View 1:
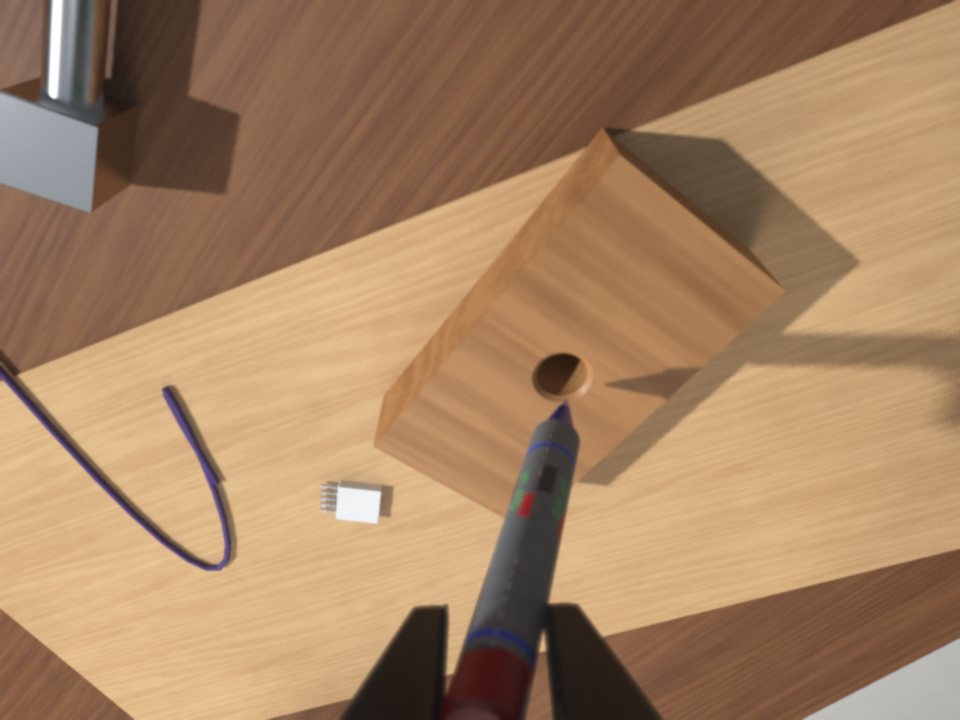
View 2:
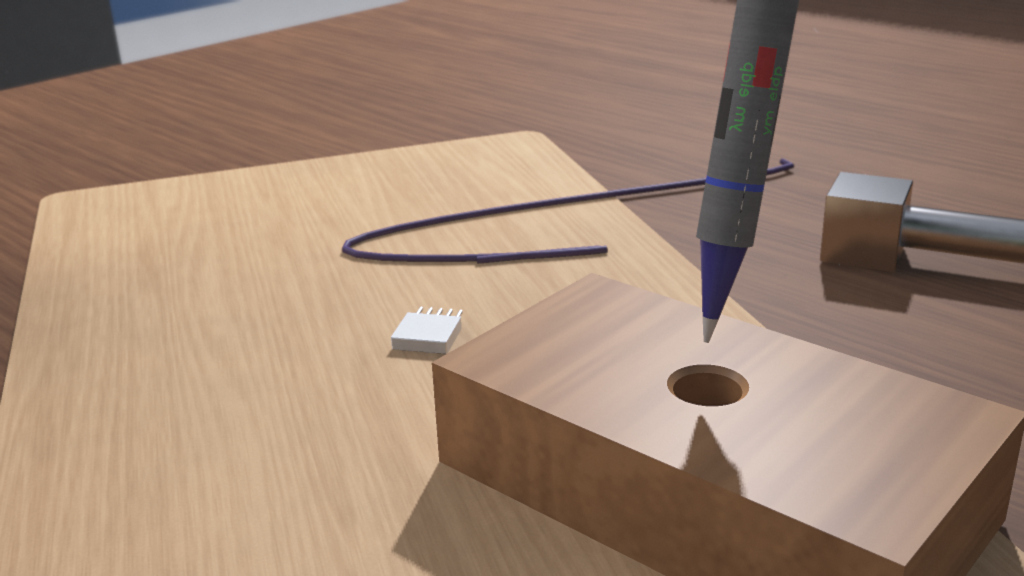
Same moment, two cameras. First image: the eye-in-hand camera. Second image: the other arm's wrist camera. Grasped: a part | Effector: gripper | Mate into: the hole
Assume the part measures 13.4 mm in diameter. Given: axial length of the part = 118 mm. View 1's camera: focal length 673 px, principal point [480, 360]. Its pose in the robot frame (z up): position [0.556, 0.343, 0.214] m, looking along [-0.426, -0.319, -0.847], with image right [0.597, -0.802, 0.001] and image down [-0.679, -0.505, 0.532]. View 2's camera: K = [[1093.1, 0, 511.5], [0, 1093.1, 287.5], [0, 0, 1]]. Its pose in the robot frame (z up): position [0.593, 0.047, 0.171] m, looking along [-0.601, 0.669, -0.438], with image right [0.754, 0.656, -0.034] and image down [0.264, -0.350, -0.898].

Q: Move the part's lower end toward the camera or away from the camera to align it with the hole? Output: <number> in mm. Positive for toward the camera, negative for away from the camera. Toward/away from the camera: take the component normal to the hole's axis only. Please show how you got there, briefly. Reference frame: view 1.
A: View 1: leading end at [566, 401], hole at [562, 377]
View 2: leading end at [706, 341], hole at [707, 384]
Let g be the gap along the axis, d the offset away from view 1's camera, and s the offset to the right in view 1
s ≈ -0.2 mm
In view 1 it looks 7.4 mm out along the axis: 0.56 g + 0.83 d = 7.4
In view 2 it looks 10.2 mm out along the axis: 0.86 g - 0.17 d - 0.49 s = 10.2
Solving: g = 11.9 mm, d = 0.9 mm
Answer: +0.9

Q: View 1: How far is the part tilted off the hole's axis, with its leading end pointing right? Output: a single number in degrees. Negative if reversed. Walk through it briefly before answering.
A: Leading end at [566, 401]
50 mm back along its center line: [542, 490]
If it were straight, that would be at [588, 518]
The difference has a component of 39.4 px left
At about 4.06 px/mm, that's 39.4 / 4.06 = 9.7 mm
Its rear end leans asin(9.7 / 50) = 11° that way, so its leading end points right
Answer: +11

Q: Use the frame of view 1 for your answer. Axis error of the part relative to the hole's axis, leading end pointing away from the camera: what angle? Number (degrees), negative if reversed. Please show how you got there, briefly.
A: Leading end at [566, 401]
50 mm back along its center line: [542, 490]
If it were straight, that would be at [588, 518]
The difference has a component of 28.7 px toward the camera
At about 2.95 px/mm, that's 28.7 / 2.95 = 9.7 mm
Its rear end leans asin(9.7 / 50) = 11° that way, so its leading end points away from the camera
Answer: +11

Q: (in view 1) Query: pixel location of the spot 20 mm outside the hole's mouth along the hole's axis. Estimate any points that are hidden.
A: [569, 414]

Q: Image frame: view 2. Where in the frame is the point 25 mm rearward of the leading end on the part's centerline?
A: [724, 240]

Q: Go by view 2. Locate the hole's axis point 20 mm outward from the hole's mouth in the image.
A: [711, 312]

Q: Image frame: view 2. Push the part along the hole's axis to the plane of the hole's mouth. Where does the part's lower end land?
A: [704, 384]

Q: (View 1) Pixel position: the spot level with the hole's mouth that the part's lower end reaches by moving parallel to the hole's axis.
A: [562, 379]

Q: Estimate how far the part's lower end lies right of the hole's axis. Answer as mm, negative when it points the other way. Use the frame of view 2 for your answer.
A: -0.9
